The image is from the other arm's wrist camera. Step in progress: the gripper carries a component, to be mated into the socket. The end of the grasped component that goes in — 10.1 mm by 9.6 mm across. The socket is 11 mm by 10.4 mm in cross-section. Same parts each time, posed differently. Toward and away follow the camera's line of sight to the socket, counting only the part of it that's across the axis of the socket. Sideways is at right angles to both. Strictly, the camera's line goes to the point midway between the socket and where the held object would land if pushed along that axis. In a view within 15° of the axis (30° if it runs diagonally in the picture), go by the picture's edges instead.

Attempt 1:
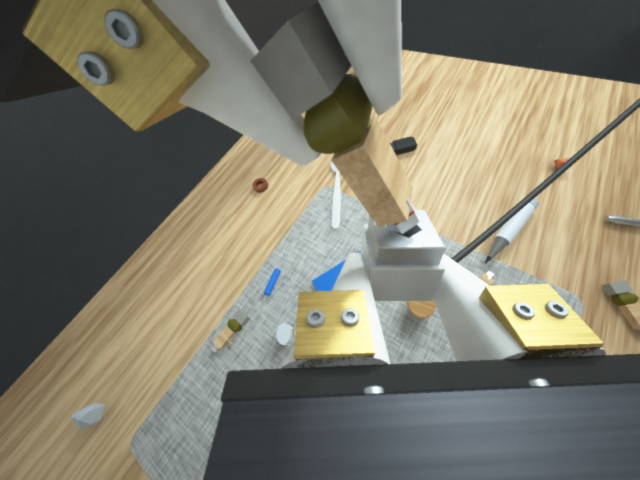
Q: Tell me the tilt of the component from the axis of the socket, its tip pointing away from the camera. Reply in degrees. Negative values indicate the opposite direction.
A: 14.6

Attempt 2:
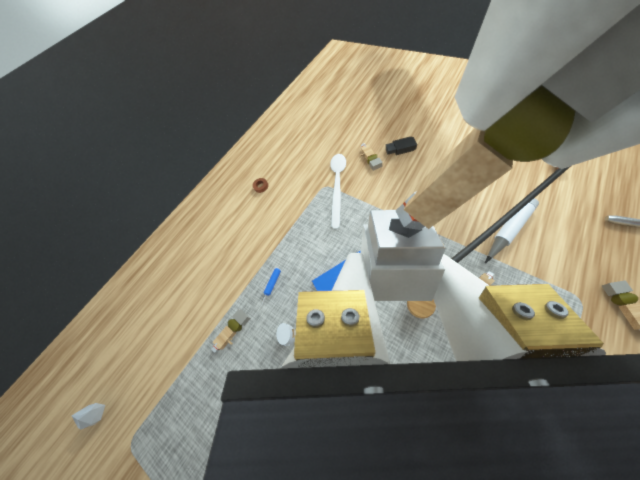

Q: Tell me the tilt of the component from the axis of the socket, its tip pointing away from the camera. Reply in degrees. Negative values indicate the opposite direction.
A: 10.2
